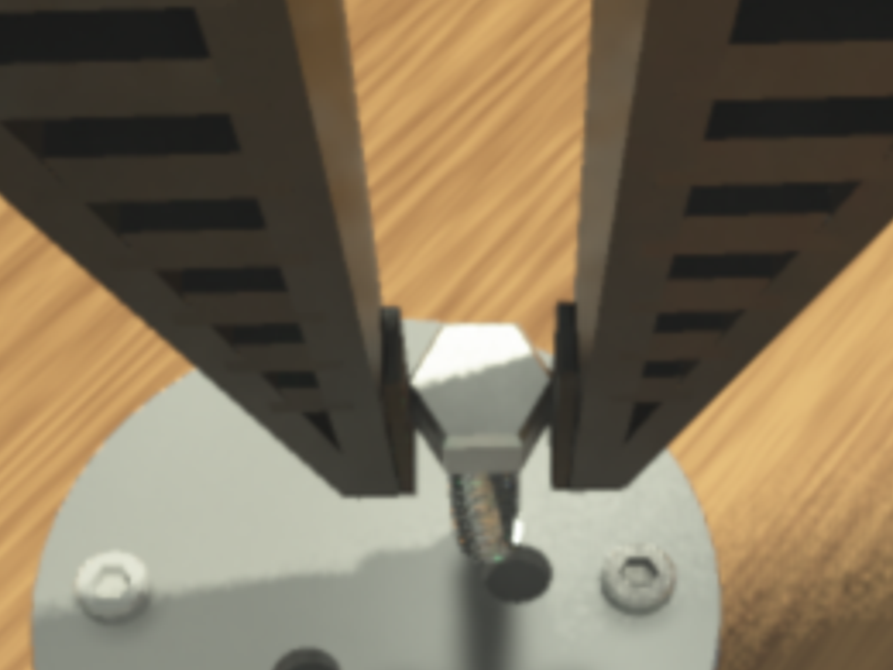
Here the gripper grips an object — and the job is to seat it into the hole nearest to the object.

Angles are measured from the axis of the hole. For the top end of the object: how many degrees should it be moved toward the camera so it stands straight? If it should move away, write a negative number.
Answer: -11.8°

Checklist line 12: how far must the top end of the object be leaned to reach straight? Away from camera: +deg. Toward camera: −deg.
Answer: 11.8°

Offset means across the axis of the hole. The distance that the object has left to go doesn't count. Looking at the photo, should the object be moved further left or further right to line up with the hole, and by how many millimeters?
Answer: Further right, 2.8 mm

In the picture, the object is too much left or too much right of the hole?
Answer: Too much left

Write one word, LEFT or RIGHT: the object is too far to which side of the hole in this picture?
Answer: LEFT

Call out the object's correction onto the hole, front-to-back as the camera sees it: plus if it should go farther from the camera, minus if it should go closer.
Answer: -2.3 mm

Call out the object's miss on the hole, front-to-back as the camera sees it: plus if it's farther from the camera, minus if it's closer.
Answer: +2.3 mm

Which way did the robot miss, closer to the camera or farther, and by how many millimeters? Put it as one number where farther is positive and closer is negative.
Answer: +2.3 mm
